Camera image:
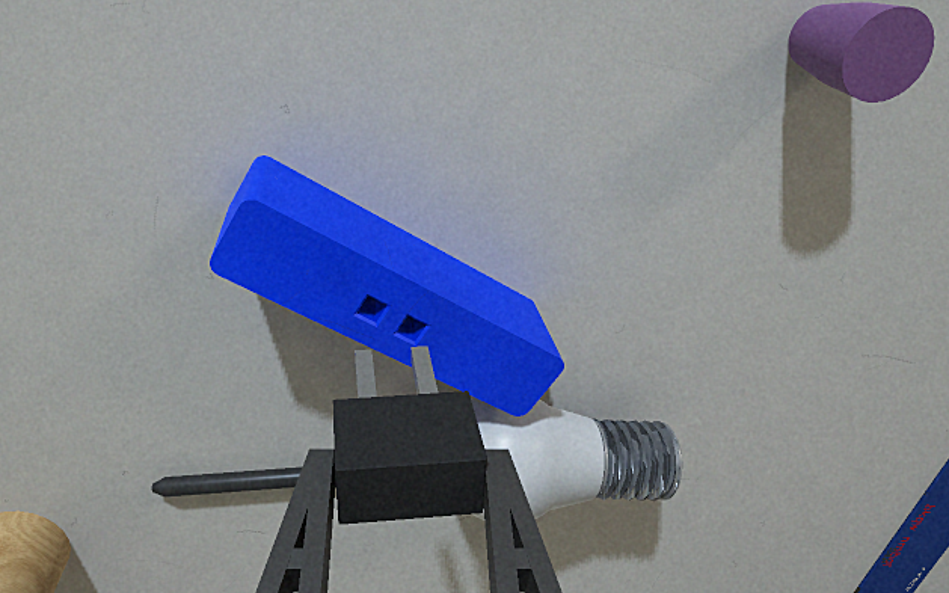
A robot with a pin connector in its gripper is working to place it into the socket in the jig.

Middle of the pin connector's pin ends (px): x=391, y=355
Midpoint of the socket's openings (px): x=392, y=320
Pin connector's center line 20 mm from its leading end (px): x=400, y=415
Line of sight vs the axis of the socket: 30.5 deg
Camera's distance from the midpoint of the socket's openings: 18.7 cm
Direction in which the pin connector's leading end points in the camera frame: [-0.11, -0.52, 0.85]
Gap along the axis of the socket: 31.2 mm
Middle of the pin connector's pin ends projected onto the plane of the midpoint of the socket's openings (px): x=383, y=287
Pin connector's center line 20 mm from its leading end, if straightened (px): x=398, y=412
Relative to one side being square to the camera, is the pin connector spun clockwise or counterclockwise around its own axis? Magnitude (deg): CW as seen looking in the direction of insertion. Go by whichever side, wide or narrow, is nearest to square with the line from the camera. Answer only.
Clockwise, 6.3 deg
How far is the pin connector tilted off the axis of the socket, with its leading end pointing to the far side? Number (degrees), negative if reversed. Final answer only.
-2.3
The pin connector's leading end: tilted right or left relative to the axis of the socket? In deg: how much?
Left, 0.8 deg
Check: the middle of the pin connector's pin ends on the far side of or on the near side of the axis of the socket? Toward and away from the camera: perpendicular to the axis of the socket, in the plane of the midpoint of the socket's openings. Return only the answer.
Near side
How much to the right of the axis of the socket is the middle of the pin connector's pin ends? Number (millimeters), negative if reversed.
-1.2
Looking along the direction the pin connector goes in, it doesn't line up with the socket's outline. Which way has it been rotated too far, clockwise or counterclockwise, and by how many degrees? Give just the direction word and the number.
counterclockwise 32.2
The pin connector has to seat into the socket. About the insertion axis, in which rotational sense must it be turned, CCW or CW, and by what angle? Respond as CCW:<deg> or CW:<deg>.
CW:32.2
